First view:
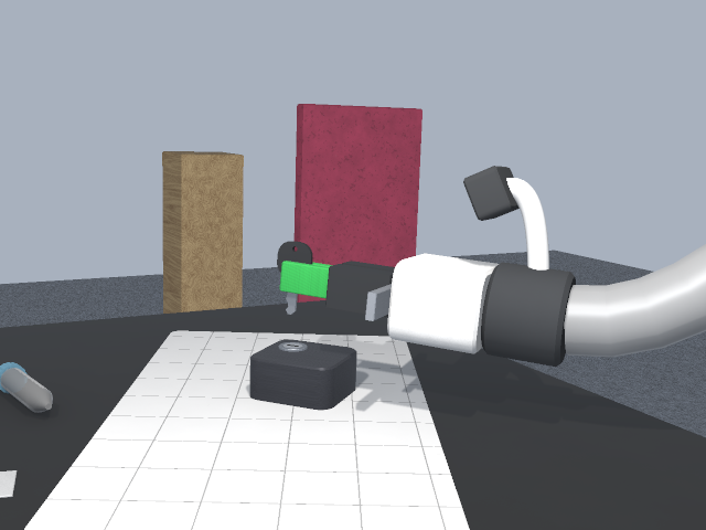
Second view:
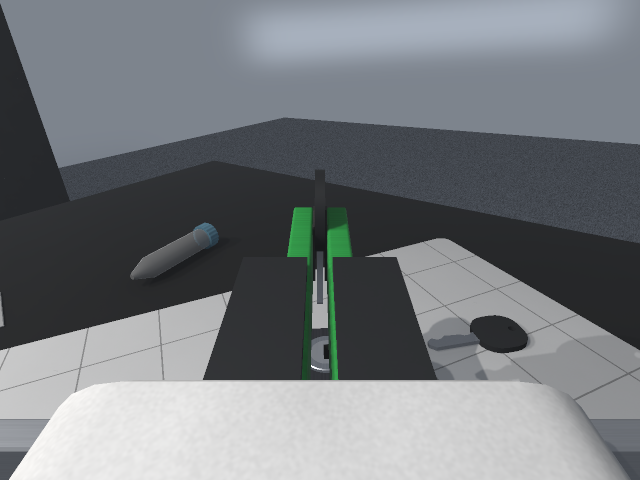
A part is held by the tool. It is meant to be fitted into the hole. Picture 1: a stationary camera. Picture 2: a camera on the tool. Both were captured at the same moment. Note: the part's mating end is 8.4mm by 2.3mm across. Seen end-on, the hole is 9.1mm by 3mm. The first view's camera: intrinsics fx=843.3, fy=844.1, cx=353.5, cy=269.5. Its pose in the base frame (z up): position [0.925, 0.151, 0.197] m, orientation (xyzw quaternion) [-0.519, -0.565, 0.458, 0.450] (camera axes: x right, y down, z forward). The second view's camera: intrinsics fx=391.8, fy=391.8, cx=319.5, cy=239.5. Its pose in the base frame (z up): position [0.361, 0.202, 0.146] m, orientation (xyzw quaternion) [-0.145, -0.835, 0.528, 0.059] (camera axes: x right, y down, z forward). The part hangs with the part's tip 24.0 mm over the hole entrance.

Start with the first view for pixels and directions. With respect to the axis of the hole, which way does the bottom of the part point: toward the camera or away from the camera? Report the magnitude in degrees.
2 degrees toward
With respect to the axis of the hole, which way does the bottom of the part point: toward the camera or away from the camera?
toward
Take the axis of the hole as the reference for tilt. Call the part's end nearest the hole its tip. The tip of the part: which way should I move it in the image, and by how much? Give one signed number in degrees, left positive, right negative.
-4°
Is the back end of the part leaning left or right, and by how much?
Right, 4°
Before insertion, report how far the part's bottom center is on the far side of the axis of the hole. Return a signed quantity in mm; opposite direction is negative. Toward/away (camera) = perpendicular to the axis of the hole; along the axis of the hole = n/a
-0.7
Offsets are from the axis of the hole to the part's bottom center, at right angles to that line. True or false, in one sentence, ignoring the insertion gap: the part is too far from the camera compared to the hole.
False, it is not too far from the camera.
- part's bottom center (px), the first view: (289, 314)
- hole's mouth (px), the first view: (292, 345)
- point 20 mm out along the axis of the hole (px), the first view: (293, 319)
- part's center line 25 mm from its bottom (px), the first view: (293, 280)
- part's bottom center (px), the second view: (320, 301)
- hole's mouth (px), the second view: (327, 351)
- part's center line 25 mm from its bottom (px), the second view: (320, 247)
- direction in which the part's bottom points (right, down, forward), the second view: [0.00, 0.88, 0.48]
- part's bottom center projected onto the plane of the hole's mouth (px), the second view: (323, 348)
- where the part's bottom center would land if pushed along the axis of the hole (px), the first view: (289, 345)
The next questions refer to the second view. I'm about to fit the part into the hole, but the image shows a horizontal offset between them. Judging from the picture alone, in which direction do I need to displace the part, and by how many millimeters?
Right, 1.7 mm.
